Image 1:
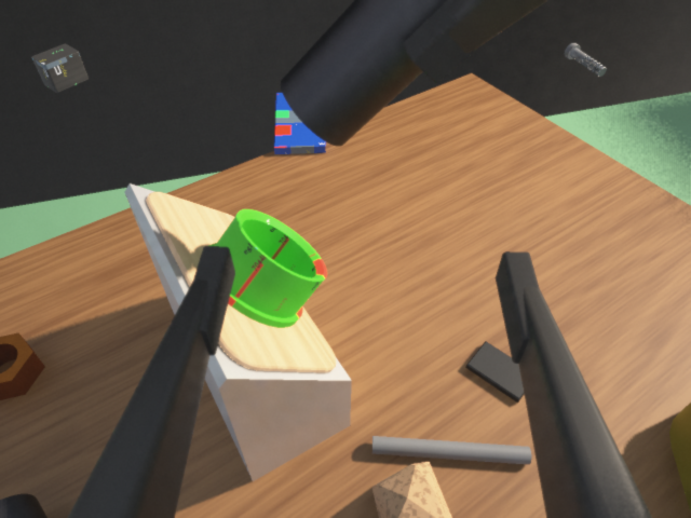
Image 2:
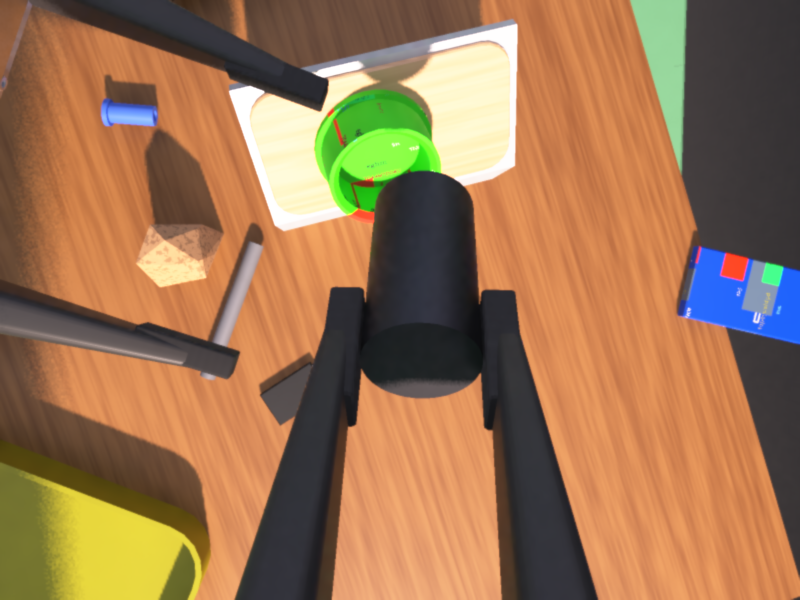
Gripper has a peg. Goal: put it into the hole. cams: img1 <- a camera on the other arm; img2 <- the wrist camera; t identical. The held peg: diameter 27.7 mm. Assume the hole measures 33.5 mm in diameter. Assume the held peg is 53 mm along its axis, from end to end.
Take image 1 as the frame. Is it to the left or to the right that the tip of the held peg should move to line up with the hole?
Right
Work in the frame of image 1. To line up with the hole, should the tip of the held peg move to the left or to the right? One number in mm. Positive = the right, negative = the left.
18.2
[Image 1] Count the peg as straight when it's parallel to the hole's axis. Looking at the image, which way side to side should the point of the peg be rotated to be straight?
Right
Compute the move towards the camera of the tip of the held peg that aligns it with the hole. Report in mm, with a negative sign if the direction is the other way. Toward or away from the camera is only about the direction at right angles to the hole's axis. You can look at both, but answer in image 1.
-13.6
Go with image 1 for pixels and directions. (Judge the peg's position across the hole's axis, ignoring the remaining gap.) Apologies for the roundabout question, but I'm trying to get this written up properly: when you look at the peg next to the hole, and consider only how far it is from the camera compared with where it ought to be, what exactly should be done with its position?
Move it farther from the camera
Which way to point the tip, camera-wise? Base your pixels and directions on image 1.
Toward the camera.
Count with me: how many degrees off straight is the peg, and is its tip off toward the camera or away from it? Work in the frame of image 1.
13 degrees, away from the camera.
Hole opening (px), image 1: x=283, y=244
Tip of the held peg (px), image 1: x=314, y=111
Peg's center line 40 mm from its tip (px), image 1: x=409, y=16
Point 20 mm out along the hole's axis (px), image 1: x=314, y=202
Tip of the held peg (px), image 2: x=424, y=211
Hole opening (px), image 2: x=386, y=178
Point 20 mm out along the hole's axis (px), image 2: x=399, y=213
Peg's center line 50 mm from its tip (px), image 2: x=421, y=351
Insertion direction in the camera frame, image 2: [-0.24, -0.71, 0.66]
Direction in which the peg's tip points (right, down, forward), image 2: [0.04, -0.73, 0.68]
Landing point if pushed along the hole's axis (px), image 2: x=386, y=121
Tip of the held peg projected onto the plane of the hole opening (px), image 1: x=233, y=225
